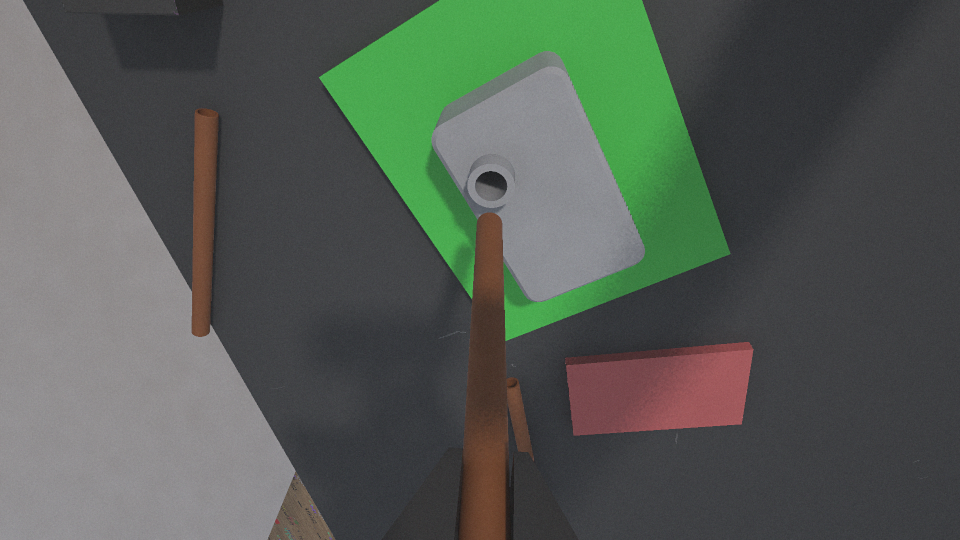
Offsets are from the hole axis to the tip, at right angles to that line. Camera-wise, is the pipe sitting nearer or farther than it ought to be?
farther
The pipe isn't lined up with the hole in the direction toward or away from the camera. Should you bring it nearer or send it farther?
Nearer
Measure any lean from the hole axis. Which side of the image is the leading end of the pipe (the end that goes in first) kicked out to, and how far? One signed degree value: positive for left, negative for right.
2.0°
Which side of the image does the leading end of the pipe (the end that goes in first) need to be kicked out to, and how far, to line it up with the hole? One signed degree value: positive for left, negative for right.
-2.0°
